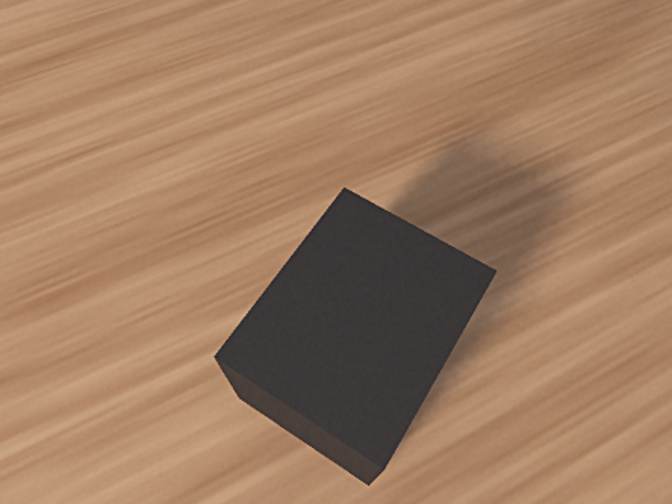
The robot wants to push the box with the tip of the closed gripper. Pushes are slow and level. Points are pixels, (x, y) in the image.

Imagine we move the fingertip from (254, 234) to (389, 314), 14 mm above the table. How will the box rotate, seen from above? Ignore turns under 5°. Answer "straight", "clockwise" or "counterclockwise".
clockwise
